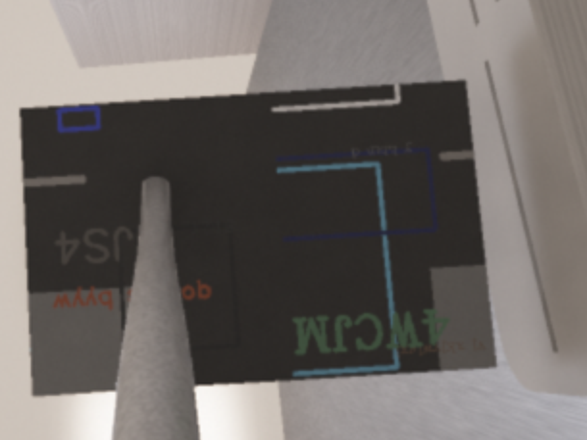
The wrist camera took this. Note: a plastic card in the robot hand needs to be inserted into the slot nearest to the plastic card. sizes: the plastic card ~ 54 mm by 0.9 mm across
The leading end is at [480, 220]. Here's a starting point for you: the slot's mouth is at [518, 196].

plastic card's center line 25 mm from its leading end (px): [348, 229]
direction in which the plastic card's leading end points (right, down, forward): [1.00, -0.06, 0.00]

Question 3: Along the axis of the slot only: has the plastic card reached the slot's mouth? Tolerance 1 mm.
no
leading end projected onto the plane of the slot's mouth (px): [511, 218]

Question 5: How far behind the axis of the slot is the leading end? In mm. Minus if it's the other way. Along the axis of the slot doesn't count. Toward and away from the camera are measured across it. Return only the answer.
4.0

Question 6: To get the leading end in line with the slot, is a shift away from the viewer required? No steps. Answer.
no

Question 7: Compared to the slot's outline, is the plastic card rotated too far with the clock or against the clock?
with

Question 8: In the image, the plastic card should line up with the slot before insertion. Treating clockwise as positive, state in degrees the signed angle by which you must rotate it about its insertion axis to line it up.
-12°

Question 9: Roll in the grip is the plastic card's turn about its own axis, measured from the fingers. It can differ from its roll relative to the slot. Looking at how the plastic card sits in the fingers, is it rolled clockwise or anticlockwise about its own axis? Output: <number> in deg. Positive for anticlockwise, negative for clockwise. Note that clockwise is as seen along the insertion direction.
26

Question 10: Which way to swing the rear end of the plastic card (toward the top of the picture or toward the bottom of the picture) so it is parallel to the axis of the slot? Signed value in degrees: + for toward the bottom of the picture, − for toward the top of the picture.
1

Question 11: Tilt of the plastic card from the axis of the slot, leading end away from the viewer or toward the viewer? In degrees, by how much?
1° away

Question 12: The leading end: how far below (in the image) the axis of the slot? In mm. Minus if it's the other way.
3.9
